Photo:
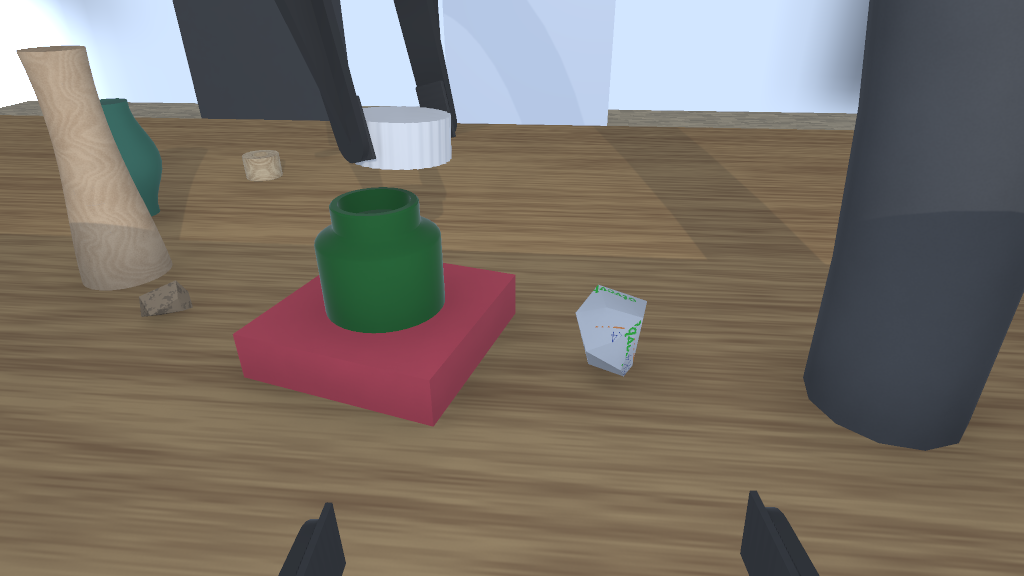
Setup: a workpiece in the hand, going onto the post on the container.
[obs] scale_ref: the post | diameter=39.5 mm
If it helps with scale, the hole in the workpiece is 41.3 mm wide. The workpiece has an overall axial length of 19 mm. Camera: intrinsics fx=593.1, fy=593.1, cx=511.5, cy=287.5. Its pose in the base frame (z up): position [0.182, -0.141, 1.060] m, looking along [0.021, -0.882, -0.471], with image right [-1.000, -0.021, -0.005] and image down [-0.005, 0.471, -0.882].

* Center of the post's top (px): (374, 200)
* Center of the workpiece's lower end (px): (401, 157)
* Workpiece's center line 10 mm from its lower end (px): (400, 135)
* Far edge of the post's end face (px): (373, 187)
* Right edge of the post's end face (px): (416, 197)
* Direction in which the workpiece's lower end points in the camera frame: [-0.03, 0.90, 0.43]
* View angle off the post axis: 70.8°
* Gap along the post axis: 15.3 mm
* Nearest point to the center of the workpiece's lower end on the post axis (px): (370, 167)
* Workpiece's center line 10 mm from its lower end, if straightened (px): (399, 135)
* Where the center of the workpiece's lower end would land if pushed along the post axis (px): (404, 189)
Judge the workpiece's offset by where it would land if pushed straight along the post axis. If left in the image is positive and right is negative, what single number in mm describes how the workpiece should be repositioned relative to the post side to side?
+13.9 mm
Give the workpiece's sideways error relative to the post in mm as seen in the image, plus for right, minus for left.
+13.9 mm
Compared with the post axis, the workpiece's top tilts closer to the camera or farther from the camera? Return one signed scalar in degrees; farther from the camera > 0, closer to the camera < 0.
2.3
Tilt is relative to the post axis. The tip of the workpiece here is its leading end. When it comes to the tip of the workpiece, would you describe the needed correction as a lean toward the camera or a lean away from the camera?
Away
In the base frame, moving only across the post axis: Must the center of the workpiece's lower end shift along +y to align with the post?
Yes
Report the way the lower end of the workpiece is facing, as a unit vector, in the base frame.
[0.04, 0.05, -1.00]
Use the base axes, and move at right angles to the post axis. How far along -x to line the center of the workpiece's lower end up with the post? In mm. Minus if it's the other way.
-10.7
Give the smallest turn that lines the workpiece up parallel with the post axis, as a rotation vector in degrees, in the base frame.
[-3, 2, 0]
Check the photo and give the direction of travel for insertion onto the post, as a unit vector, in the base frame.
[0.00, 0.00, -1.00]
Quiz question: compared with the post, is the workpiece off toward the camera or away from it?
Away from it
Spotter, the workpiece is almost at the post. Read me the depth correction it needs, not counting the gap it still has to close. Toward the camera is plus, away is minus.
+12.3 mm
